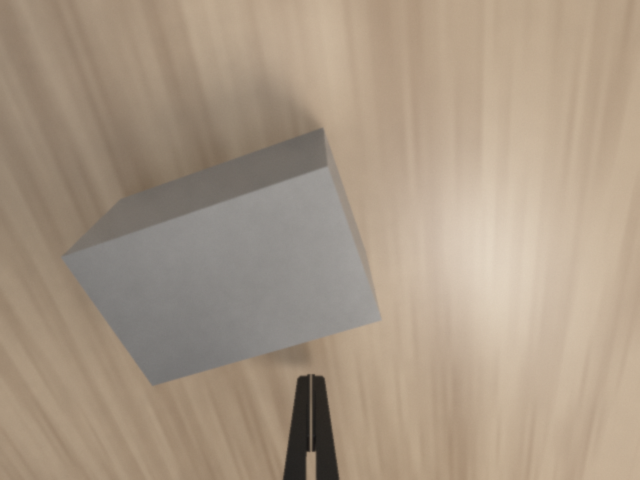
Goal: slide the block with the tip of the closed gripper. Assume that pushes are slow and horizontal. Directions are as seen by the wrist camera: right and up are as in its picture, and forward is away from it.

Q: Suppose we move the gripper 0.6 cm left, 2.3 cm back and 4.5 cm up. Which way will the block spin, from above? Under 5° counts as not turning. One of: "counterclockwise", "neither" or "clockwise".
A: counterclockwise

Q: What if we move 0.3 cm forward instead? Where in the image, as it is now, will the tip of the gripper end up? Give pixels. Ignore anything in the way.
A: [311, 378]
